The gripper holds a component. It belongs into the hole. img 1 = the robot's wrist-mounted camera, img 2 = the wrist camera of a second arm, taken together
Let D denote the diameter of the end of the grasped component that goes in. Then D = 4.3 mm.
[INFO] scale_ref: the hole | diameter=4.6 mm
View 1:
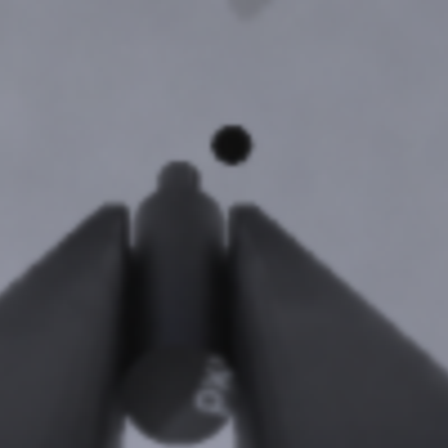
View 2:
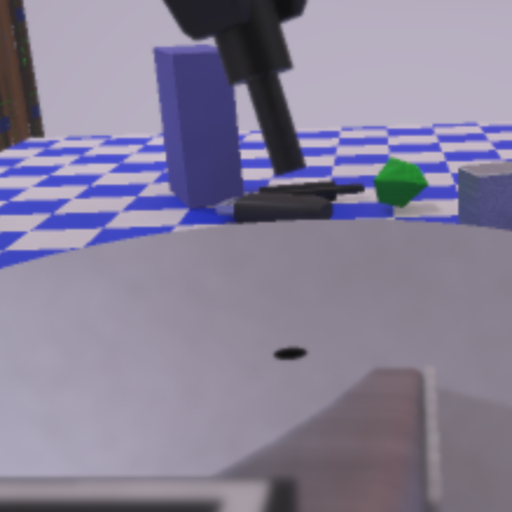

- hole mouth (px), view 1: (231, 145)
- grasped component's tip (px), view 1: (179, 180)
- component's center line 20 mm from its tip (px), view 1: (179, 261)
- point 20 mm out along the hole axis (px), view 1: (233, 158)
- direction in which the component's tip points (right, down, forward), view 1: [0.00, -0.38, 0.92]
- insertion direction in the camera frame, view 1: [0.02, -0.11, 0.99]
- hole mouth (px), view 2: (290, 353)
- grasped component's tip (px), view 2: (291, 171)
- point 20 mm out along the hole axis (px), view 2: (279, 206)
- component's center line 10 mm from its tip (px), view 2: (267, 96)
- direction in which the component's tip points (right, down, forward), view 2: [0.28, 0.94, 0.21]
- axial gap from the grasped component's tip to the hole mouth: 23.3 mm
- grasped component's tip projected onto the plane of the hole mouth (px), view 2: (303, 338)
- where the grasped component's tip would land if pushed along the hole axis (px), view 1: (183, 162)
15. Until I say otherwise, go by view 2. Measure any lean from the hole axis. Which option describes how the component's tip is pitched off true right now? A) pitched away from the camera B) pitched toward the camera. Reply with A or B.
B
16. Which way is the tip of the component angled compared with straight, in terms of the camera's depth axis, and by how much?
Toward the camera, 9°
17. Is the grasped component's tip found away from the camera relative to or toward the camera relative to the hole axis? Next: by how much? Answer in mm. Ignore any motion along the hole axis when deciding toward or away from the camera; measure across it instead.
5.4 mm away
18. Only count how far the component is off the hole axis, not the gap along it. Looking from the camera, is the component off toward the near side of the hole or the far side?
Far side
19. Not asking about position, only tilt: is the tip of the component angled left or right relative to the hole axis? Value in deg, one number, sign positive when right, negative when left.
13
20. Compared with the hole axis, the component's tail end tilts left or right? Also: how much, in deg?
13° left
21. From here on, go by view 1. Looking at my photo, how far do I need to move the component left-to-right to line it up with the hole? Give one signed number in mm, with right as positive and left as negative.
+5.4 mm
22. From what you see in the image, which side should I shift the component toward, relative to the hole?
The right
